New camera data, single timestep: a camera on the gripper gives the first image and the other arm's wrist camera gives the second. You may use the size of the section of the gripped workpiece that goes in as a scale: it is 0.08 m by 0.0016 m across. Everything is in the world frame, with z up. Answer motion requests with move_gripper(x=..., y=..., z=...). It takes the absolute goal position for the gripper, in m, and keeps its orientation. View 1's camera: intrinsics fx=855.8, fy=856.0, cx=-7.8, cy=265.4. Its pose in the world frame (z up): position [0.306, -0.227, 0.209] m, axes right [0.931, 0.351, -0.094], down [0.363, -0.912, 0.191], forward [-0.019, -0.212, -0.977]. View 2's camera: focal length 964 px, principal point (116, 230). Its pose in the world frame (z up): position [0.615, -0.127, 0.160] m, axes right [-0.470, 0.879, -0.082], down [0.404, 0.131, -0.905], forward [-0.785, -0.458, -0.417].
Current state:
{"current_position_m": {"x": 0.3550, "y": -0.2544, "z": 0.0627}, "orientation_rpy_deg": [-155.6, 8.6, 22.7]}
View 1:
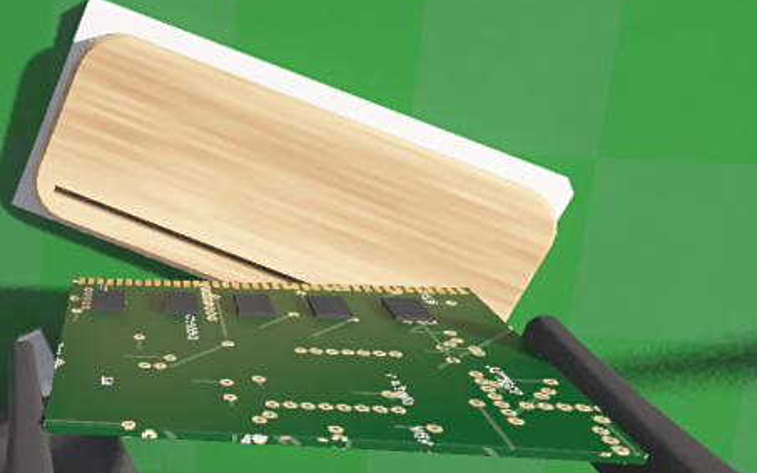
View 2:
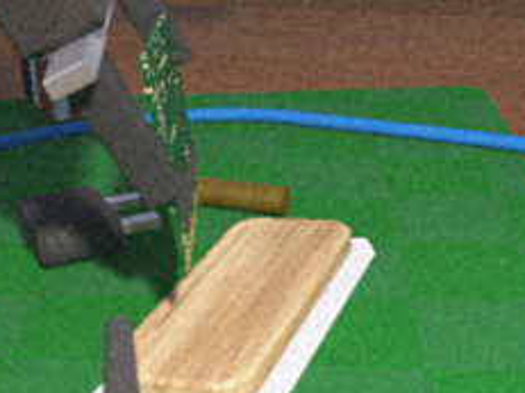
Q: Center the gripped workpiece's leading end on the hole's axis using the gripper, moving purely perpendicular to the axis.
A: move_gripper(x=0.3471, y=-0.2554, z=0.0626)

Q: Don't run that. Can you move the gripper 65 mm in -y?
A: move_gripper(x=0.3550, y=-0.3194, z=0.0627)

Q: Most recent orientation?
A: [-155.6, 8.6, 22.7]
